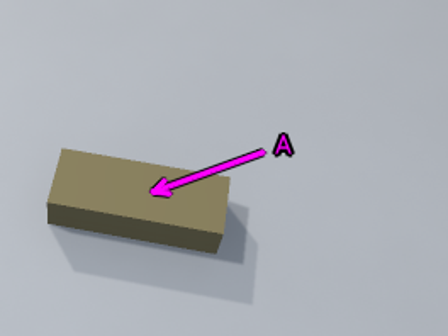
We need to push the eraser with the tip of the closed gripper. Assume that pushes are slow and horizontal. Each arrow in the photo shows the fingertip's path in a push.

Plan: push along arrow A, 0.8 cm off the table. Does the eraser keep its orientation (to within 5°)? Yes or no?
No
